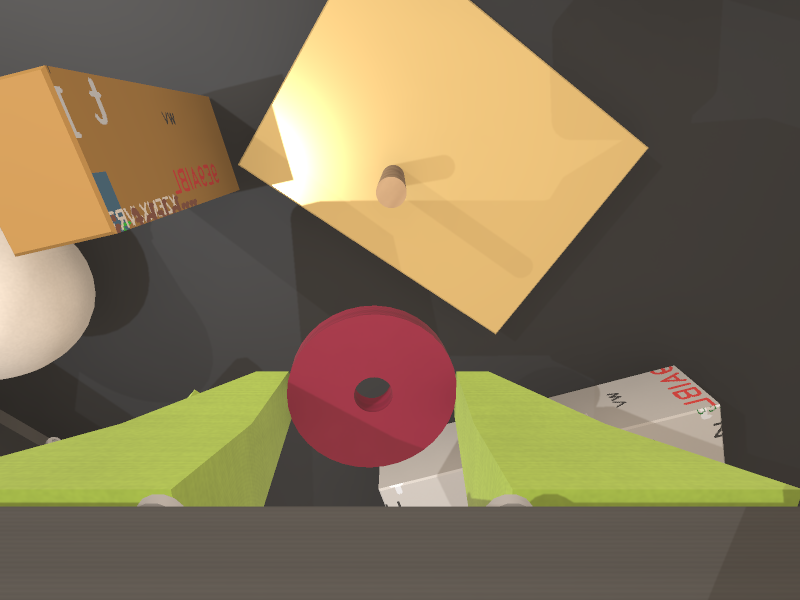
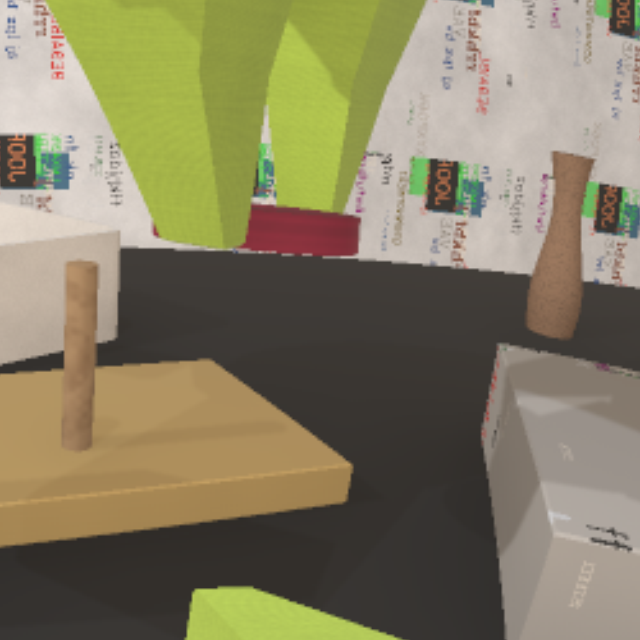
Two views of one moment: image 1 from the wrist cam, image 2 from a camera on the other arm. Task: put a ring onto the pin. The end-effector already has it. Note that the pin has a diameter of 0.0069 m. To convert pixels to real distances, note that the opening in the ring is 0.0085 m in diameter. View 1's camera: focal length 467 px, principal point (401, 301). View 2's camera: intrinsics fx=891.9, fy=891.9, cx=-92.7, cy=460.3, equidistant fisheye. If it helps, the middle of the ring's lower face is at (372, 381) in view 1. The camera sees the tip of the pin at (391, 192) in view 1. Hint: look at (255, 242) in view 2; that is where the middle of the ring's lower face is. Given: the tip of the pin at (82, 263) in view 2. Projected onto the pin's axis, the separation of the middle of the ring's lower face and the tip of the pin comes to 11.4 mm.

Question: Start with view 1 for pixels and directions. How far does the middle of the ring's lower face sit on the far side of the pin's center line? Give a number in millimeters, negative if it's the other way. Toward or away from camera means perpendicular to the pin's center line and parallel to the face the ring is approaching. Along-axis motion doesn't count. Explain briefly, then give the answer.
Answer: View 1: leading end at (372, 381), pin at (391, 192)
View 2: leading end at (255, 242), pin at (82, 263)
Let g be the gap along the axis, d the offset away from view 1's camera, and s the offset to the right in view 1
s ≈ 0.3 mm
In view 1 it looks 42.8 mm out along the axis: 0.12 g + 0.99 d - 0.01 s = 42.8
In view 2 it looks 5.2 mm out along the axis: 0.98 g - 0.14 d + 0.15 s = 5.2
Solving: g = 11.2 mm, d = 41.9 mm
=> 41.9

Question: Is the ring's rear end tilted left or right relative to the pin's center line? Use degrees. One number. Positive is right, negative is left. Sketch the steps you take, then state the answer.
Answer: Leading end at (372, 381)
10 mm back along its center line: (374, 403)
If it were straight, that would be at (369, 405)
The difference has a component of 4.1 px right
At about 4.74 px/mm, that's 4.1 / 4.74 = 0.9 mm
Its rear end leans asin(0.9 / 10) = 5° that way, so its leading end points left
=> 5

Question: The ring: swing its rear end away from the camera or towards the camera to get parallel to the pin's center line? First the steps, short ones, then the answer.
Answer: If it were straight, the ring would be seen about 30° from end-on
It's seen about 27° from end-on
Its rear end leans 30 - 27 = 3° towards the camera, so its leading end points away from the camera
=> away
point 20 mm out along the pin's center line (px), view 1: (389, 205)
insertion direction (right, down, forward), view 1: [-0.01, -0.34, 0.94]
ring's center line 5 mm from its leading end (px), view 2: (256, 214)
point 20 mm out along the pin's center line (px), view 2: (83, 169)
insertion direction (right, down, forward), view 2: [0.04, 0.91, 0.42]
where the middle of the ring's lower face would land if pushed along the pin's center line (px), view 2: (250, 304)
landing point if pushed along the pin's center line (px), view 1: (374, 359)

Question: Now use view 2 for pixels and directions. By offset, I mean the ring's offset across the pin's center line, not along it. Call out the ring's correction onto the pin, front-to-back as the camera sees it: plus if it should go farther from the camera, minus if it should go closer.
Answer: +25.4 mm

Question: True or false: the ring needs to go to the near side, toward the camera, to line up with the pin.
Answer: False

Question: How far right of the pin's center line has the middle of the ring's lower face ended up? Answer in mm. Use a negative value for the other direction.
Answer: 33.2

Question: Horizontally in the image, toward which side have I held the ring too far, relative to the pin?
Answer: The right.
